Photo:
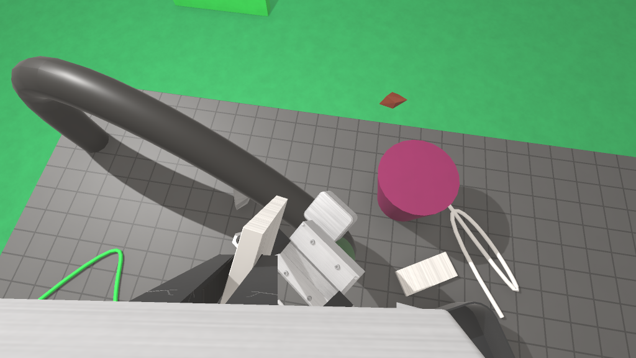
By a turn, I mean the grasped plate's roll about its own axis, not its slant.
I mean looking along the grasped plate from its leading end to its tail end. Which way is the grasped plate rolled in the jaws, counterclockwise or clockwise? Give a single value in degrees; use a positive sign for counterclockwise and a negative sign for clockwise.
17
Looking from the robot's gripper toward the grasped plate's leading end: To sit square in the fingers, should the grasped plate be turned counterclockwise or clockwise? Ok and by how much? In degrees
Counterclockwise, 17 degrees
